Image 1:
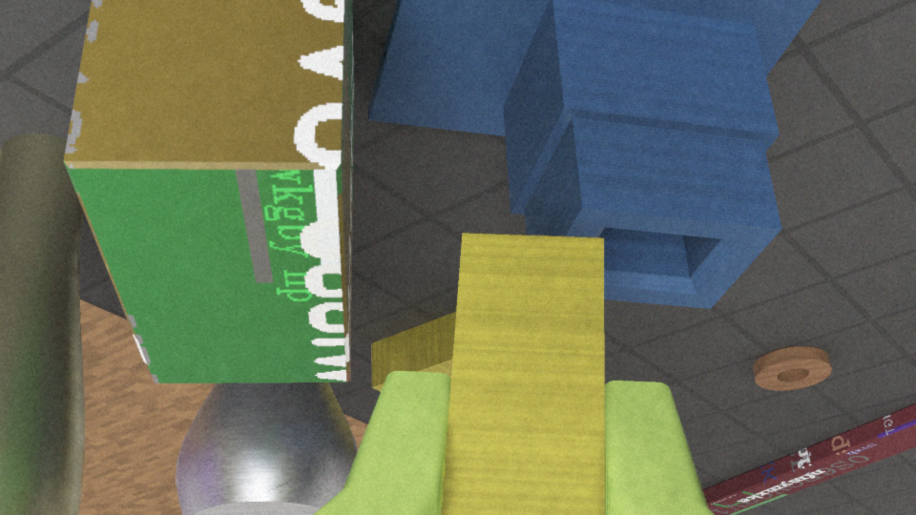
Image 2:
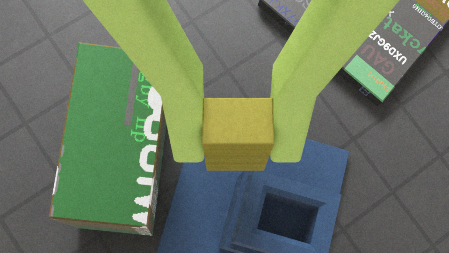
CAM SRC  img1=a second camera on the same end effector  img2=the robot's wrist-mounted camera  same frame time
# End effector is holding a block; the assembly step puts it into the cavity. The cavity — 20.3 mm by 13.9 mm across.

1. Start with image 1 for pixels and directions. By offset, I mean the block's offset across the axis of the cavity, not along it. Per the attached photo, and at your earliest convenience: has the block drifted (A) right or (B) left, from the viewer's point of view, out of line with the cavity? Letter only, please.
B
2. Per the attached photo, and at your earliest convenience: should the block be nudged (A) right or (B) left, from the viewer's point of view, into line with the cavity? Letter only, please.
A
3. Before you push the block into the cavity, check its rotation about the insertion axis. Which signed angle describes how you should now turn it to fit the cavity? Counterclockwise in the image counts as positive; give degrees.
-15.5°
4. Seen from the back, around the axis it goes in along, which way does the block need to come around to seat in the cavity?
Clockwise
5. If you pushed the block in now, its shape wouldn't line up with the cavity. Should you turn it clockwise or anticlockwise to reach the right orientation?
Turn it clockwise.
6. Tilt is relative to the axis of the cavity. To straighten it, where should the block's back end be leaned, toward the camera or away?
It should be leaned away from the camera.
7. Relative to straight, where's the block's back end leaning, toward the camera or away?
It's leaning toward the camera.
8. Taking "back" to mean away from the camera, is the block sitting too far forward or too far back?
too far forward
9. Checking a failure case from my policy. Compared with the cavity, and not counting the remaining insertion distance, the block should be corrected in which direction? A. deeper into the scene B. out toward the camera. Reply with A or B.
A
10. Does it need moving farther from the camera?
Yes.
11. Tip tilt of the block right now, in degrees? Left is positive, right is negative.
-5.5°
